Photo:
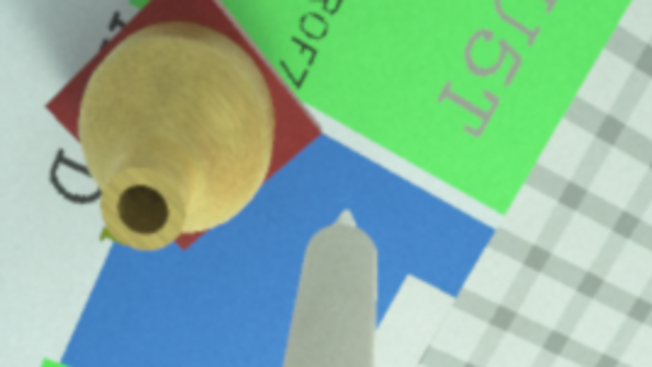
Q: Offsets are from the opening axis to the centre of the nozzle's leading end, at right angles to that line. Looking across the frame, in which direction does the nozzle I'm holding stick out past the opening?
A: To the right.
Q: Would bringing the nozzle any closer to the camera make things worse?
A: Yes
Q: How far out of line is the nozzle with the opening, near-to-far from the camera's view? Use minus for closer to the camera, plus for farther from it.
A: -11.0 mm
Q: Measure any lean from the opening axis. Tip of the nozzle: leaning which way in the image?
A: Right
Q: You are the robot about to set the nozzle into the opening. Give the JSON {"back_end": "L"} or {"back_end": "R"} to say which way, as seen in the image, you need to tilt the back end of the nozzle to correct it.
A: {"back_end": "R"}
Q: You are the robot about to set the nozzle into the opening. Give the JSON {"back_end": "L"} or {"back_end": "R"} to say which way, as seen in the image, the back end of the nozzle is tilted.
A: {"back_end": "L"}
